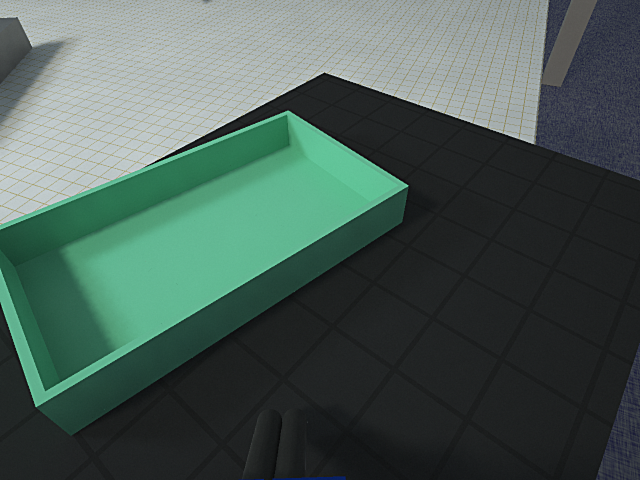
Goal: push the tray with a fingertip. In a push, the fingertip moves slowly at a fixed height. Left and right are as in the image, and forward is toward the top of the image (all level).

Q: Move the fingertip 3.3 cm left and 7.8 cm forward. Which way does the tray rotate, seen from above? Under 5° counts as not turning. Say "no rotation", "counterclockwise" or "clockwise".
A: no rotation
